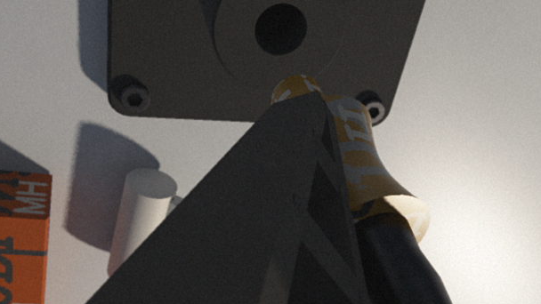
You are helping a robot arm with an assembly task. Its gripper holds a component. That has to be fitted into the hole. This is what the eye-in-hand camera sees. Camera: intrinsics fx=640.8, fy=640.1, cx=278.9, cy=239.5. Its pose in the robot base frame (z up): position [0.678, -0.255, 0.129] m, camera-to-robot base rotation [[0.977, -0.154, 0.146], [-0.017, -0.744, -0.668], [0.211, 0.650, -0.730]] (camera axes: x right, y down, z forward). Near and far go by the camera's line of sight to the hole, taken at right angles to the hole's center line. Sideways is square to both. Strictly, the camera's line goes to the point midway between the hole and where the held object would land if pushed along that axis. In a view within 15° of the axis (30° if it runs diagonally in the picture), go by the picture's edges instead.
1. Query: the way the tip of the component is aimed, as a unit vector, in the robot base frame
[-0.10, 0.17, -0.98]
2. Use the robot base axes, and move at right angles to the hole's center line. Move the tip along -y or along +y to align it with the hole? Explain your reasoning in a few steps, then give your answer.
Move right ≈ 2.3 mm, along [0.92, 0.40, 0.00]
Move to the far side ≈ -3.3 mm, along [0.40, -0.92, 0.00]
y: 2.3 × 0.4 + -3.3 × -0.92 = 4.0 mm
=> +y
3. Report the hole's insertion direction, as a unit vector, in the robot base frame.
[0.00, 0.00, -1.00]
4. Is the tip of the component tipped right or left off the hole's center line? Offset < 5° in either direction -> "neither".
neither
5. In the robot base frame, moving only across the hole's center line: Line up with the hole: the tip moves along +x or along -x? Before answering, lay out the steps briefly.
Move right ≈ 2.3 mm, along [0.92, 0.40, 0.00]
Move to the far side ≈ -3.3 mm, along [0.40, -0.92, 0.00]
x: 2.3 × 0.92 + -3.3 × 0.4 = 0.8 mm
=> +x
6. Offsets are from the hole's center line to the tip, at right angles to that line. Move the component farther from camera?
No
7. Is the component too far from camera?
Yes
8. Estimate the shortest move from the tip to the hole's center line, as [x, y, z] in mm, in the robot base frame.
[0.7, 4.0, 0.0]
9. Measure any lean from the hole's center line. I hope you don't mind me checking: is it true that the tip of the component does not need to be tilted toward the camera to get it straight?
Yes
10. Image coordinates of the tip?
[294, 94]
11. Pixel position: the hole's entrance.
[280, 29]
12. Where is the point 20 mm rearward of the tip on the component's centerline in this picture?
[350, 201]
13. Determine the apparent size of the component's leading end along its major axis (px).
50 px
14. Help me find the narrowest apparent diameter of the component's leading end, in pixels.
37 px
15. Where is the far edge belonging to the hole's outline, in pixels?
[291, 51]
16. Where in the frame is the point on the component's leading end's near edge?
[285, 77]
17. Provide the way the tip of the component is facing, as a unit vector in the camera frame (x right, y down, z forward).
[-0.31, -0.75, 0.58]
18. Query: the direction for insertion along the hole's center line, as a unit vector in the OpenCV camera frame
[-0.21, -0.65, 0.73]
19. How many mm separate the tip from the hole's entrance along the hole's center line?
11.6 mm
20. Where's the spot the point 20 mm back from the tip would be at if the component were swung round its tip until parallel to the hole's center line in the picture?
[335, 181]
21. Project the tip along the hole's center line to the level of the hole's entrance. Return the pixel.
[276, 56]
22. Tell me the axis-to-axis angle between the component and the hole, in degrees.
12°
